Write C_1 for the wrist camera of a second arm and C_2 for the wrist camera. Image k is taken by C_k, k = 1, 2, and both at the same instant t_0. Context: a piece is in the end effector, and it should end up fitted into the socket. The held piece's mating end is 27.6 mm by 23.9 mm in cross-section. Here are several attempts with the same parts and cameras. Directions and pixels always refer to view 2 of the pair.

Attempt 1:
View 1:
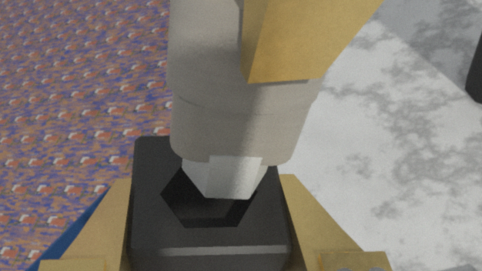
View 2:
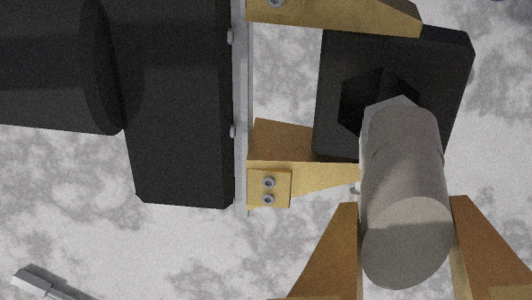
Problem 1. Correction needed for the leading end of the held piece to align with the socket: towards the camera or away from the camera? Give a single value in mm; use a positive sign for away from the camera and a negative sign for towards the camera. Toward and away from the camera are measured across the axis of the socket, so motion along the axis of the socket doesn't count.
-6.7

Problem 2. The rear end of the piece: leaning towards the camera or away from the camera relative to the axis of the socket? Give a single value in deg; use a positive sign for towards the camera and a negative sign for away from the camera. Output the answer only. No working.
-7

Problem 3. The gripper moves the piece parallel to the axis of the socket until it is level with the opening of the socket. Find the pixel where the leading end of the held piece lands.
(394, 124)

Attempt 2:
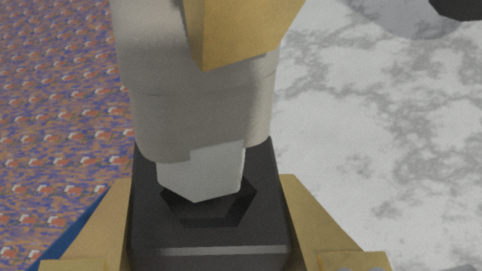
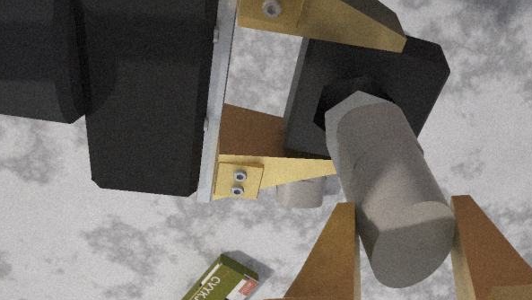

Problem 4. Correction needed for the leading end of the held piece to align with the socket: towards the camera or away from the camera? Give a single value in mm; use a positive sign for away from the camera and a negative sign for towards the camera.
2.0

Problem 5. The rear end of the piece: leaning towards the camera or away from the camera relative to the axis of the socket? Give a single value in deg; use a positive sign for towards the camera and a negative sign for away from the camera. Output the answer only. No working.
-4

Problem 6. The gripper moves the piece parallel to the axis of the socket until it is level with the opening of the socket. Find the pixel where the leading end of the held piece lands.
(355, 107)

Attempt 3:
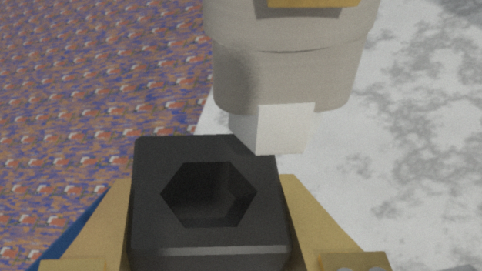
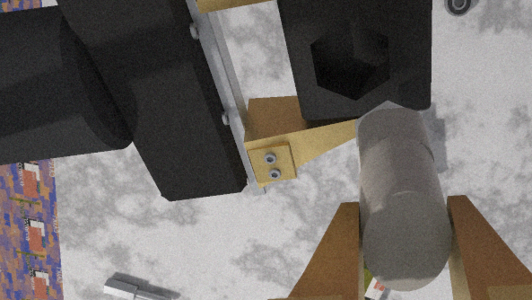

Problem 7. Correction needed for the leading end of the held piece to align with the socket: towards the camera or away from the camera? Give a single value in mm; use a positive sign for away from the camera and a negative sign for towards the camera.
-19.7

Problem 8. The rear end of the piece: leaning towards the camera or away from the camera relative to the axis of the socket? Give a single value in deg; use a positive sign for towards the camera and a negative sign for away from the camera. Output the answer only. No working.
2

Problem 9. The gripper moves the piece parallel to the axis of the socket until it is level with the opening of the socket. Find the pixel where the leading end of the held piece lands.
(386, 108)

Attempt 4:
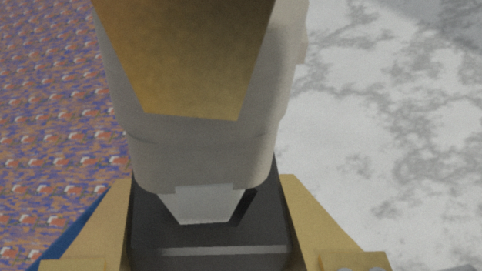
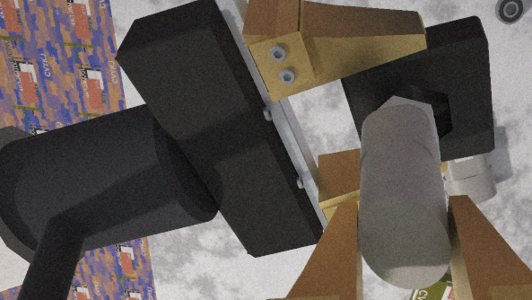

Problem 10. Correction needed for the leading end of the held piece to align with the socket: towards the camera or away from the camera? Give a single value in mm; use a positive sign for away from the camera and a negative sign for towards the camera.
2.2

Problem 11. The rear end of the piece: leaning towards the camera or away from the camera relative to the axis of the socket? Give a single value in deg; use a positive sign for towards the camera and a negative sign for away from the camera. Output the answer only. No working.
1

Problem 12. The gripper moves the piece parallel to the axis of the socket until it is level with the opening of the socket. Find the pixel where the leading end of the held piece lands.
(401, 117)

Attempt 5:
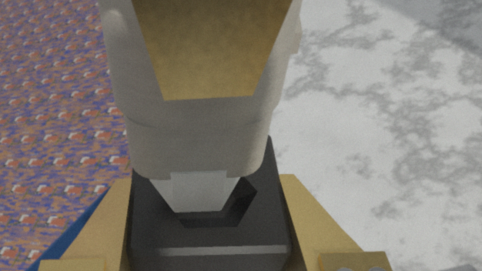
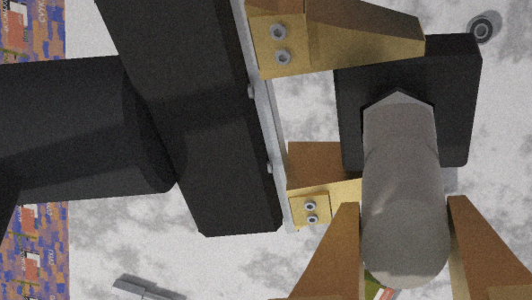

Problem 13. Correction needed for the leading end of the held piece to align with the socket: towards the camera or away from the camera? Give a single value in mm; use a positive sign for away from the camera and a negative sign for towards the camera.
4.3

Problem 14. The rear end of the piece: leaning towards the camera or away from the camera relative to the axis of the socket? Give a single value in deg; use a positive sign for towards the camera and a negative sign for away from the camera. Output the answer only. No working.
-1

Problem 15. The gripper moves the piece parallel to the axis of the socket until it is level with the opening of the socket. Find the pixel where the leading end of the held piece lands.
(397, 114)

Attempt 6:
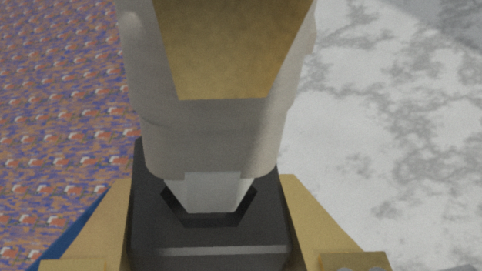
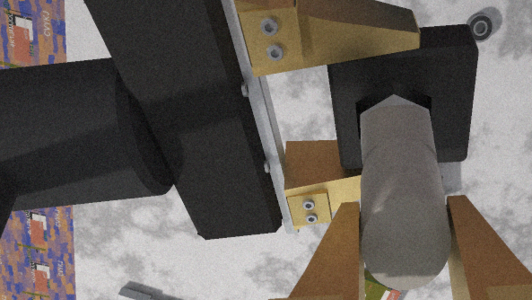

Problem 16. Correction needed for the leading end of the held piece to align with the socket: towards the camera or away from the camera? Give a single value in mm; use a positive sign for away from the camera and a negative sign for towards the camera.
0.0

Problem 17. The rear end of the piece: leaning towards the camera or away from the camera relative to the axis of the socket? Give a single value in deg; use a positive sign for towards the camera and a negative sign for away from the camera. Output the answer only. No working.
0

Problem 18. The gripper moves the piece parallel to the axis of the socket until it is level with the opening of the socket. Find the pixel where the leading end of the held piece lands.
(393, 118)
